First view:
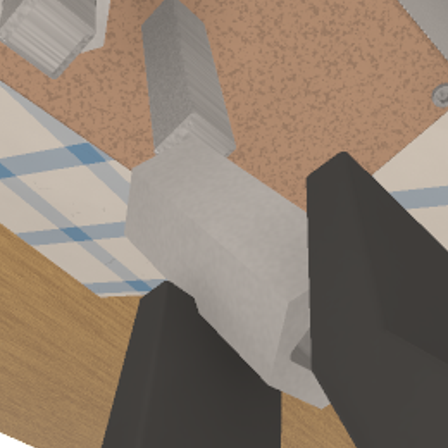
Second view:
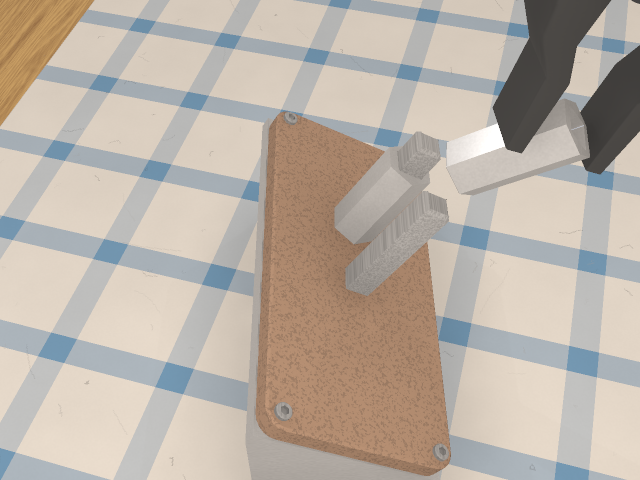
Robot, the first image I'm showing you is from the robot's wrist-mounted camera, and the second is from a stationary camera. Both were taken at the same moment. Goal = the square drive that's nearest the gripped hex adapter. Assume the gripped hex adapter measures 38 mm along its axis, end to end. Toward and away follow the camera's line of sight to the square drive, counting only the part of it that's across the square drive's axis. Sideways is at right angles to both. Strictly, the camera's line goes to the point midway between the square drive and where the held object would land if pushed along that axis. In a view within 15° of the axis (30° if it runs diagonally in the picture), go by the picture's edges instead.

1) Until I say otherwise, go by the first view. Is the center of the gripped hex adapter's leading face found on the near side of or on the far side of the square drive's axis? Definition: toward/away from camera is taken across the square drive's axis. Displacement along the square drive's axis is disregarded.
near side
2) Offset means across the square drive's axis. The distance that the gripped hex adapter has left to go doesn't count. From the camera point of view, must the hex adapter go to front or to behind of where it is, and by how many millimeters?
To behind, 1 mm
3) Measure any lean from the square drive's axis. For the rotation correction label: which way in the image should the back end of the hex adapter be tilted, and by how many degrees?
Left, 23°
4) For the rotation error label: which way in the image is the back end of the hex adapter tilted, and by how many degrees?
Right, 23°
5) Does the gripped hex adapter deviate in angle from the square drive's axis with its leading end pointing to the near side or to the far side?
far side
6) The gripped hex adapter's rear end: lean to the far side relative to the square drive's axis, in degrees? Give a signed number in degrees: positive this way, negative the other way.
-8
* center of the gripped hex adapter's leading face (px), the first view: (182, 200)
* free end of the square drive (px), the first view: (196, 153)
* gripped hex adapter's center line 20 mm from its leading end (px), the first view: (255, 261)
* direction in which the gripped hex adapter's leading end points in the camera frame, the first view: [-0.55, -0.46, 0.69]
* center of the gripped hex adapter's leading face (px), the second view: (459, 169)
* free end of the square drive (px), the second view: (438, 203)
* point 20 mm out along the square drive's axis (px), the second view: (477, 166)
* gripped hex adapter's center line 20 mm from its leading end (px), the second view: (519, 148)
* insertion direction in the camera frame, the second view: [-0.49, 0.54, 0.68]
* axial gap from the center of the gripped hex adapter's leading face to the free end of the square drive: 14 mm
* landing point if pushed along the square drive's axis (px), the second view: (433, 195)
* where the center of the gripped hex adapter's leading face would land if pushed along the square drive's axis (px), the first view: (174, 149)
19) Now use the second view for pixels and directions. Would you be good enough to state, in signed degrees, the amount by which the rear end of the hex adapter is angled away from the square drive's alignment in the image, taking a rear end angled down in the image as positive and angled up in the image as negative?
+23°
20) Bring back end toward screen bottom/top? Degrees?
Toward screen top, 23°
